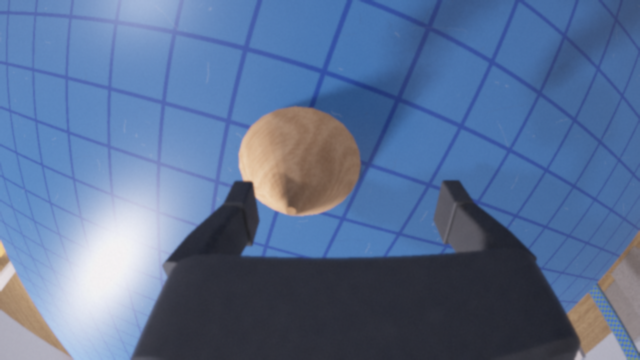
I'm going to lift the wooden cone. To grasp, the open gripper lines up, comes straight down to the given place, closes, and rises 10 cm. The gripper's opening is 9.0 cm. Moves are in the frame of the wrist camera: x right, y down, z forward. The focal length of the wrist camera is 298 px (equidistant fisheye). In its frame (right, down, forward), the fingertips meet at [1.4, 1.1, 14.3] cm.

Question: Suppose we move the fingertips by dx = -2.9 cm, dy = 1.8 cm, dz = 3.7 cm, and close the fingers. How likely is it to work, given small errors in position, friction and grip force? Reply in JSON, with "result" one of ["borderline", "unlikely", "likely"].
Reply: {"result": "unlikely"}

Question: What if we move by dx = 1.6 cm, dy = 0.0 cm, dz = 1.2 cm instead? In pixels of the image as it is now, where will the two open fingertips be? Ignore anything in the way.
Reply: [290, 200] and [454, 199]

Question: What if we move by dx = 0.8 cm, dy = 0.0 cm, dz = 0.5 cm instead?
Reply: [274, 201] and [447, 200]
